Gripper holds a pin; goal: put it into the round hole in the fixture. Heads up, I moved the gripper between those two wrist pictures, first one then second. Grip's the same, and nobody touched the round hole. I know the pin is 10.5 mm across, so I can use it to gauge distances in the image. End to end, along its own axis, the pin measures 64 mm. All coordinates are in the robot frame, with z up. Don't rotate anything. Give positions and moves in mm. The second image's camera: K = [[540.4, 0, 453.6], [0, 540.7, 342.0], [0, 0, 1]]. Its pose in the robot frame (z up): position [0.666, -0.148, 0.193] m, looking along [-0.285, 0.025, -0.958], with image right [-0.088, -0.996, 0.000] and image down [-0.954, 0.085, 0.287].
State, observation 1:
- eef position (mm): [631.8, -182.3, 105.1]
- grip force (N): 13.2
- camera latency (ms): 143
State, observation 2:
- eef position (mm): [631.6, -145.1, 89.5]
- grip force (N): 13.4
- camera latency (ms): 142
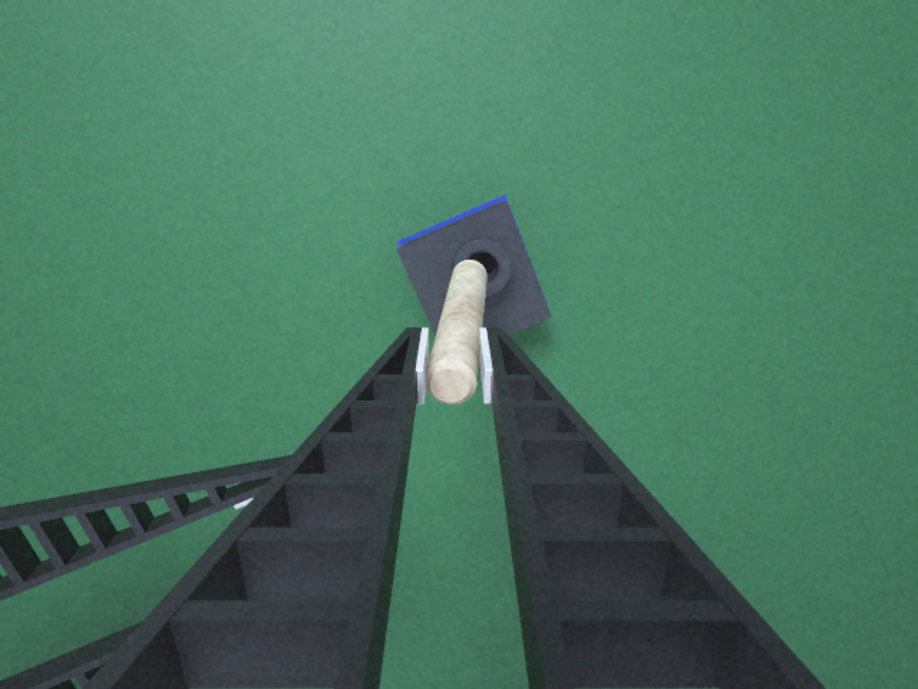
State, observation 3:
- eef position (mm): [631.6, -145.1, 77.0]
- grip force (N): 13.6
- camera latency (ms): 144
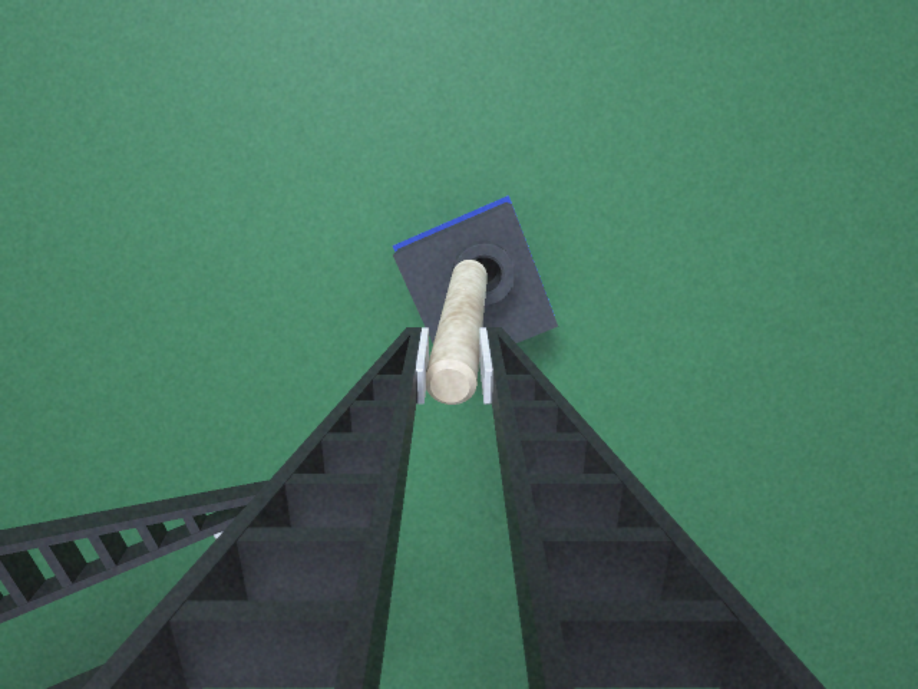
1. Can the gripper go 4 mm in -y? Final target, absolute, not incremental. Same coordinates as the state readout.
[631.6, -149.1, 77.0]
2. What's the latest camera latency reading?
144 ms
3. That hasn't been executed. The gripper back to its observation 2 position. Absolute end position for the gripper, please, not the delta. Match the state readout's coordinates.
[631.6, -145.1, 89.5]
